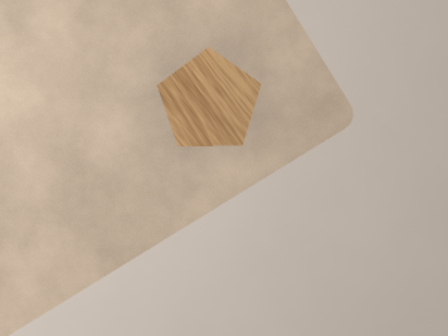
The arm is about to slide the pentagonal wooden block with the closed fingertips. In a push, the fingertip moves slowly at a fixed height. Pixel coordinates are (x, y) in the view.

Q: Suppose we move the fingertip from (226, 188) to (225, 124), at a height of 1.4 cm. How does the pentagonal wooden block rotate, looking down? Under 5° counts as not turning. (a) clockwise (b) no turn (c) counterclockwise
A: c
